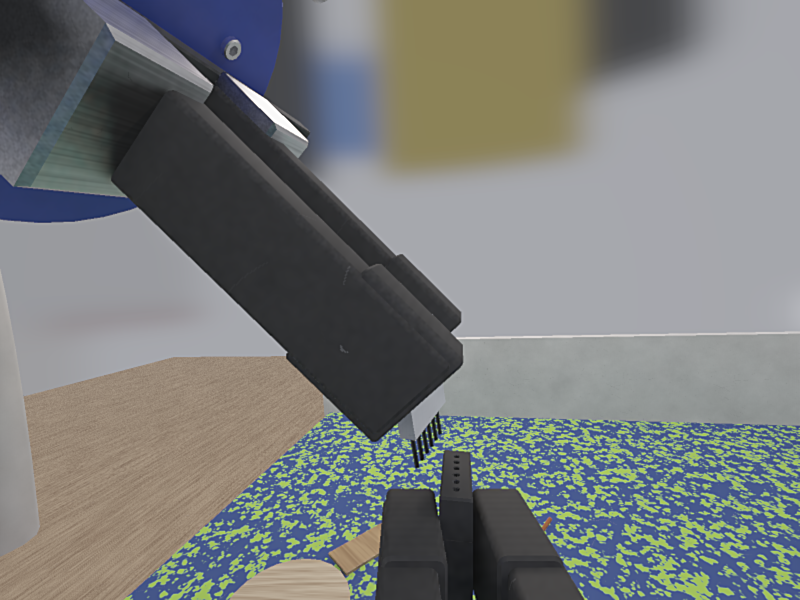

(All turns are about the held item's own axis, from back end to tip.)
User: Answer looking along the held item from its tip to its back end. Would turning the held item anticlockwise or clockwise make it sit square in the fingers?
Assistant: Clockwise
